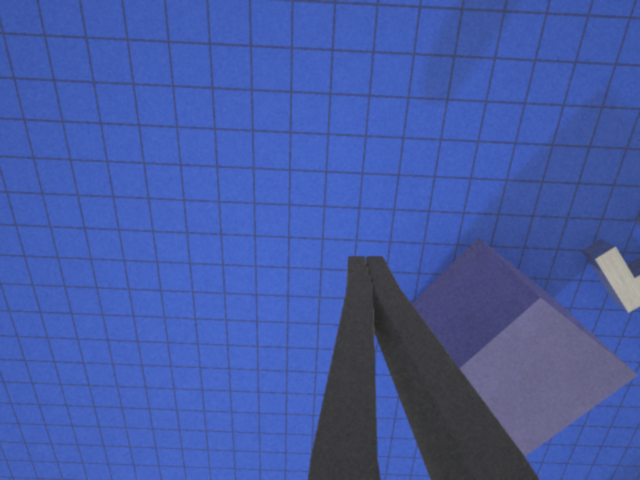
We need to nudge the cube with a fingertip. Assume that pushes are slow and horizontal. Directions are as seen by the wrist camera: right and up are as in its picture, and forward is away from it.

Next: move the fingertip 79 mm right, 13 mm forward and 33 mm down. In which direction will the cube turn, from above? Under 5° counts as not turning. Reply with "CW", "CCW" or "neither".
CW

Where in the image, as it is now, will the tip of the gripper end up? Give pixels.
(548, 350)

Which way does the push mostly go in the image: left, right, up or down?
right

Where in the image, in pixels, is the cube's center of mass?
(499, 340)

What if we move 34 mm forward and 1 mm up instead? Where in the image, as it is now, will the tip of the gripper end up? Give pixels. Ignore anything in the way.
(356, 265)

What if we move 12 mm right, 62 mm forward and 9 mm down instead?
(372, 280)

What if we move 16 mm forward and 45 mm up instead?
(360, 166)

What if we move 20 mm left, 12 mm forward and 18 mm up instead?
(314, 229)

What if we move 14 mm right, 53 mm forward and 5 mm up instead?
(379, 255)

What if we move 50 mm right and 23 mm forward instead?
(469, 270)

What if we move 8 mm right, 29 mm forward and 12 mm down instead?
(374, 294)

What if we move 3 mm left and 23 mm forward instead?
(352, 270)
